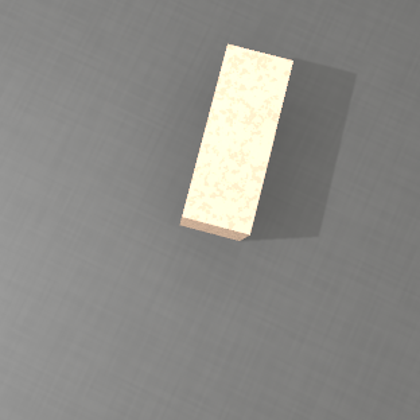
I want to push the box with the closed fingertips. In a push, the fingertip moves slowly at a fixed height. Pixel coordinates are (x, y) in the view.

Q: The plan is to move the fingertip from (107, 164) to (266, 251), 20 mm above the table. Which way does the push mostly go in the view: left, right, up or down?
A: right

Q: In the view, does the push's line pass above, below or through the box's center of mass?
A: Below it

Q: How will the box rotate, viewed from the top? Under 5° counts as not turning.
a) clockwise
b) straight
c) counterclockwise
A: c
